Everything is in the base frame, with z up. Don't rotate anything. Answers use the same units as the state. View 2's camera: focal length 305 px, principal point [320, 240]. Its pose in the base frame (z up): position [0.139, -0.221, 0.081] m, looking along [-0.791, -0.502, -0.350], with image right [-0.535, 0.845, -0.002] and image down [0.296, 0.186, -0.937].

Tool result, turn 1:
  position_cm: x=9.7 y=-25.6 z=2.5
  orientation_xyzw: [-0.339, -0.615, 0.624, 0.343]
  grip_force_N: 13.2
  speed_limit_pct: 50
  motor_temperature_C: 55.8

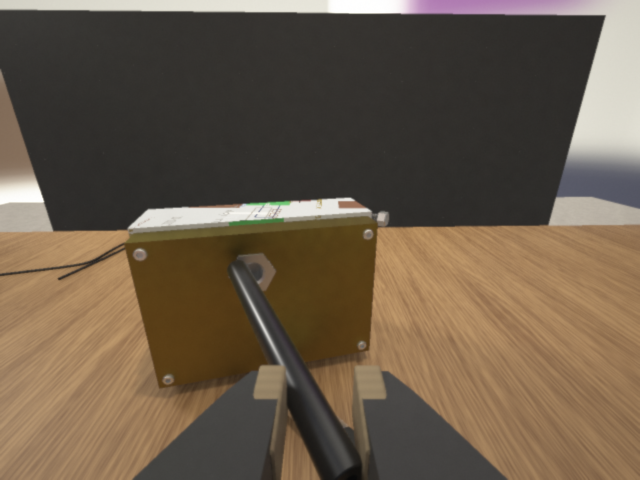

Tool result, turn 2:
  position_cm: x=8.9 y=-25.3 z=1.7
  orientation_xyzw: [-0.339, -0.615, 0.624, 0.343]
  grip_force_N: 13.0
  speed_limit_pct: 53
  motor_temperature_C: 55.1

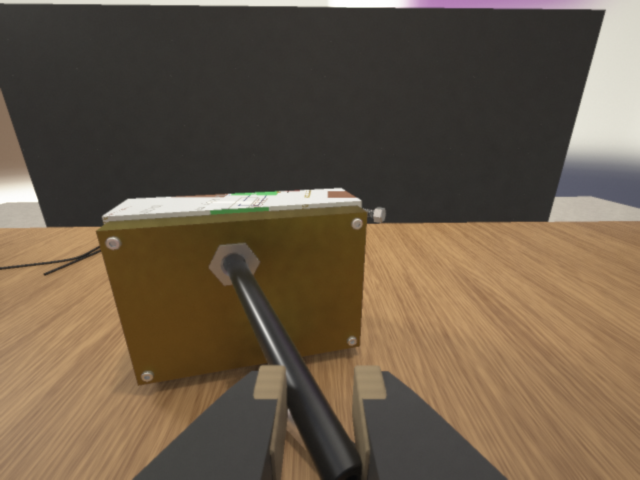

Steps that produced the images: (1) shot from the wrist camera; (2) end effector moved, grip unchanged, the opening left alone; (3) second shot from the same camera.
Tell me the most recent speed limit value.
53%
